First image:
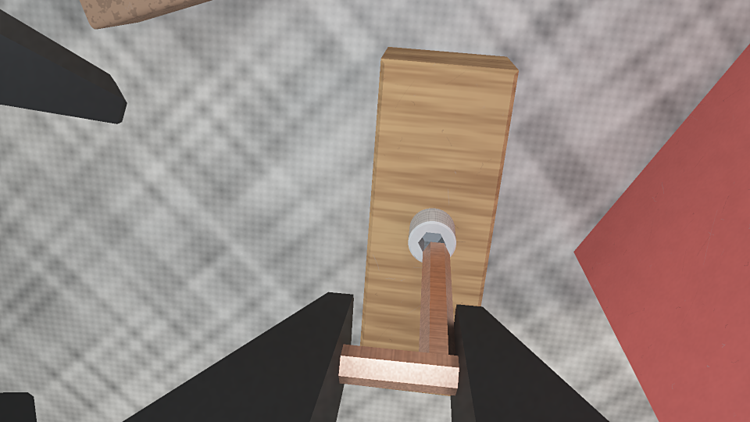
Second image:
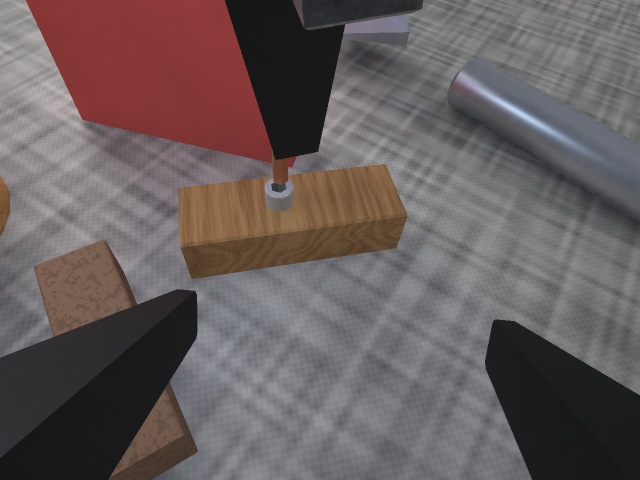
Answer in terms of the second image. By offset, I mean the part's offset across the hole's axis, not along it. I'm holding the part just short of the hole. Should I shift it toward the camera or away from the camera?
I should shift it toward the camera.
